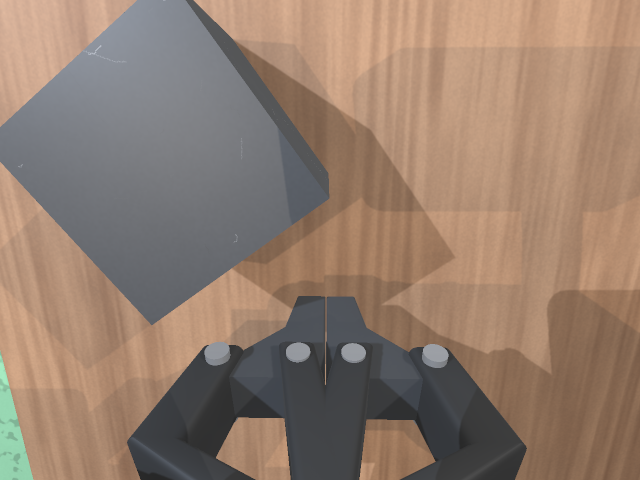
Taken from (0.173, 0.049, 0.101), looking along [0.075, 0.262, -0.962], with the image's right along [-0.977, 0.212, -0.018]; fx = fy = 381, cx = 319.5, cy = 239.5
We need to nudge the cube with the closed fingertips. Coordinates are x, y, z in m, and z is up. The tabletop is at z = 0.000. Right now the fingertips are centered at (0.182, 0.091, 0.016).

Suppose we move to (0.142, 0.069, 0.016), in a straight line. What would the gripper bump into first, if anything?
Nothing

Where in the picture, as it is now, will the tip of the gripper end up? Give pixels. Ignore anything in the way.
(484, 188)

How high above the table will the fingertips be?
0.016 m
